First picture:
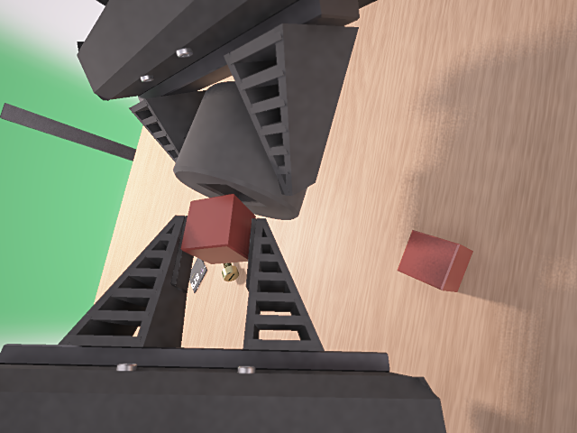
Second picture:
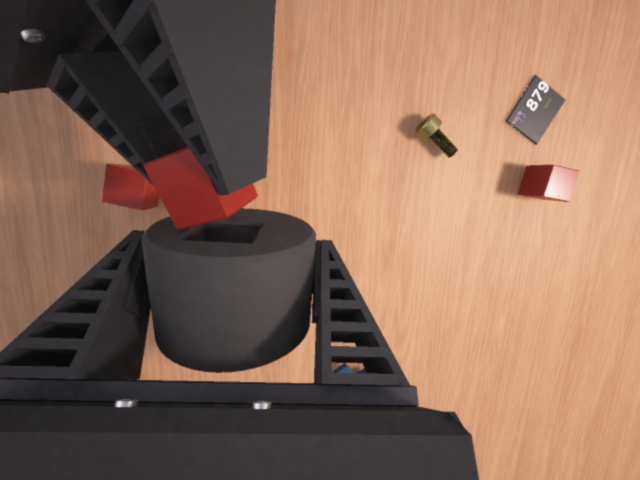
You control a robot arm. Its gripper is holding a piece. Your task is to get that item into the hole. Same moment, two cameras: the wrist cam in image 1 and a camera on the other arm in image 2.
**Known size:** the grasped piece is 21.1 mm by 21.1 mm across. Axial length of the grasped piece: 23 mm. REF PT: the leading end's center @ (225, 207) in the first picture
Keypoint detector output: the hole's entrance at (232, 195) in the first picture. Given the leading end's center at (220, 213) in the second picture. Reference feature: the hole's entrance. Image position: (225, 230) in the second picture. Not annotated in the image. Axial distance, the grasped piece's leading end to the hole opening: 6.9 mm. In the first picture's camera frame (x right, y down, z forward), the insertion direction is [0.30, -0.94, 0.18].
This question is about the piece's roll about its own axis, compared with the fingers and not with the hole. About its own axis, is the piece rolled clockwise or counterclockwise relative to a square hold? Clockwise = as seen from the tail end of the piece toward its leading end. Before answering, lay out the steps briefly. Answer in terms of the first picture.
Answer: Across its leading end, its midline runs from (206, 210) to (244, 204)
Square in the fingers, that would run from (203, 206) to (246, 208)
So it's rolled about 21° counterclockwise
Answer: counterclockwise
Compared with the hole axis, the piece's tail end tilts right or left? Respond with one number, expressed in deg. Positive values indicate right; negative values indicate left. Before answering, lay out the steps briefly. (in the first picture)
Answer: Leading end at (225, 207)
20 mm back along its center line: (219, 249)
If it were straight, that would be at (209, 250)
The difference has a component of 9.0 px right
At about 2.39 px/mm, that's 9.0 / 2.39 = 3.8 mm
Its tail end leans asin(3.8 / 20) = 11° that way, so its leading end points left
Answer: 11
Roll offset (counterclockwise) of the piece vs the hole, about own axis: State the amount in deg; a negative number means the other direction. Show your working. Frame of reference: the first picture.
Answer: Across its leading end, its midline runs from (206, 210) to (244, 204)
Matched to the hole, that would run from (211, 213) to (239, 201)
So it's rolled about 20° clockwise
Answer: -20
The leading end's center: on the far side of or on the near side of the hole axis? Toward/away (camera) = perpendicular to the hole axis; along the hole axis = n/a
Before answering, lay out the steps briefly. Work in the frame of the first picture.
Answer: The first picture: leading end at (225, 207), hole at (232, 195)
The second picture: leading end at (220, 213), hole at (225, 230)
Let g be the gap along the axis, d the offset away from the first picture's camera, and s the offset to the right in the first picture
s ≈ -1.1 mm
In the first picture it looks 6.4 mm out along the axis: 0.98 g + 0.19 d = 6.4
In the second picture it looks -1.5 mm across the axis (right is positive): 0.95 d - 0.31 s = -1.5
Solving: g = 6.9 mm, d = -1.9 mm
Answer: near side
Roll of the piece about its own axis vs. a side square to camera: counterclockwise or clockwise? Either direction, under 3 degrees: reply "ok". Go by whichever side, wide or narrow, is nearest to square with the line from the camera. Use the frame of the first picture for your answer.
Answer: counterclockwise
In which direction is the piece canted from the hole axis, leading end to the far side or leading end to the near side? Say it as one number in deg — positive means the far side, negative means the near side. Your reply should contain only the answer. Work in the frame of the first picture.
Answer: 19
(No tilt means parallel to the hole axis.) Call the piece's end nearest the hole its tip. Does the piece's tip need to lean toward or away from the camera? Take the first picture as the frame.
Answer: It needs to lean toward the camera.
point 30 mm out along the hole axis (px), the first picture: (209, 257)
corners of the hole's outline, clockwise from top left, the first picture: (199, 184), (226, 185), (265, 206), (236, 202)
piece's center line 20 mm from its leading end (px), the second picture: (194, 157)
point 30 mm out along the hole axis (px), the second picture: (221, 144)
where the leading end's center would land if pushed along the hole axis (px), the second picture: (220, 231)
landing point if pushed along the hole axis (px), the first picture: (230, 193)
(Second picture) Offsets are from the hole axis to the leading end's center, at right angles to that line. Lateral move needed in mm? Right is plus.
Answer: 1.5 mm
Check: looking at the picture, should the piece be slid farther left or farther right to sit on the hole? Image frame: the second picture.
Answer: Farther right
